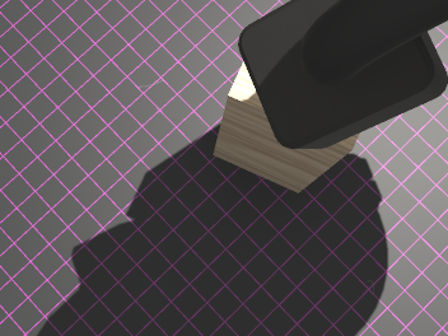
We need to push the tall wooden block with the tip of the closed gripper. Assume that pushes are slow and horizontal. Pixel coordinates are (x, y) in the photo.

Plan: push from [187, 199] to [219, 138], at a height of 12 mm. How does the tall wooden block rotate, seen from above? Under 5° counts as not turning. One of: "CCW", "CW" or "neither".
CW
